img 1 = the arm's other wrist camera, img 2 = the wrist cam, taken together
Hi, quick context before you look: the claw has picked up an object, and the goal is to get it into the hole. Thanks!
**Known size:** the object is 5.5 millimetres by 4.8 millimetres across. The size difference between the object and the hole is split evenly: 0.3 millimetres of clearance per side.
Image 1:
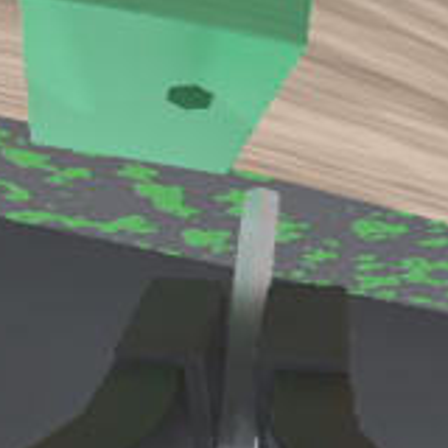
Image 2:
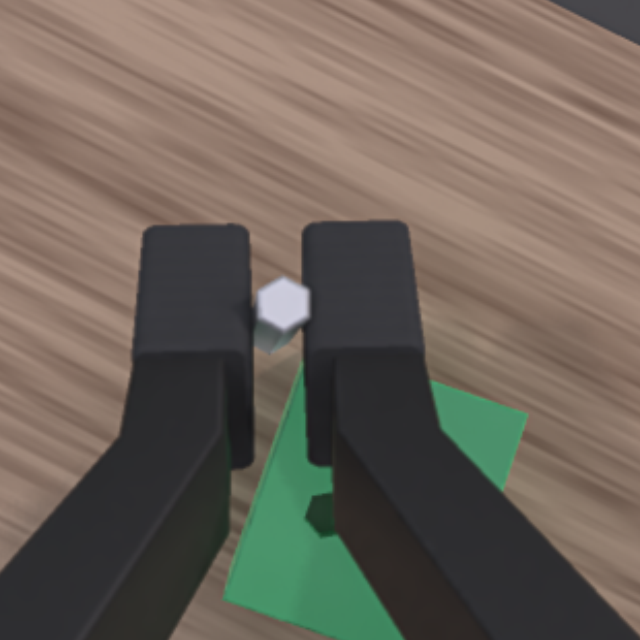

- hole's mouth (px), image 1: (190, 97)
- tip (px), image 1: (262, 193)
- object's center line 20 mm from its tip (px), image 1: (247, 330)
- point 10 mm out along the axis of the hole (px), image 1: (178, 177)
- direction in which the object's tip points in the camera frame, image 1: [0.07, -0.97, 0.23]
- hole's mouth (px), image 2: (328, 514)
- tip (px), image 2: (268, 332)
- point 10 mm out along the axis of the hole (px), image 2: (332, 522)
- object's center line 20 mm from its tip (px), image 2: (275, 319)
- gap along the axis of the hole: 2.2 mm
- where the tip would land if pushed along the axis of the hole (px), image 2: (268, 333)
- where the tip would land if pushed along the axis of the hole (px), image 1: (264, 179)

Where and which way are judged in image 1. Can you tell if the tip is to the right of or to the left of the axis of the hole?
right

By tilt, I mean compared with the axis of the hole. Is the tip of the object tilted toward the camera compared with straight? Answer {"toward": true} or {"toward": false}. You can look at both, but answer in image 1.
{"toward": true}

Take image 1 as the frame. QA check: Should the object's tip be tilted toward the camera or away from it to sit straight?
The tip should be tilted 2° away from the camera.

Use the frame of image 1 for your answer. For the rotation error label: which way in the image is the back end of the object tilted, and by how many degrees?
Left, 2°

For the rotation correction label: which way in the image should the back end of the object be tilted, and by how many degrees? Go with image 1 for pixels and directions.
Right, 2°

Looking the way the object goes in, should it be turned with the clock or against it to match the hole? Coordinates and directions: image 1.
With it

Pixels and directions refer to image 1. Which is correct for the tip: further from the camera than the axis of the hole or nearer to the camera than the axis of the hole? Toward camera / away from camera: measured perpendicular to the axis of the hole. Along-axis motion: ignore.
further

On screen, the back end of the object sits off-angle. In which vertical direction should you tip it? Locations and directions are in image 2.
Down

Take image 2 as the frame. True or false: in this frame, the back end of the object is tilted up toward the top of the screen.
True
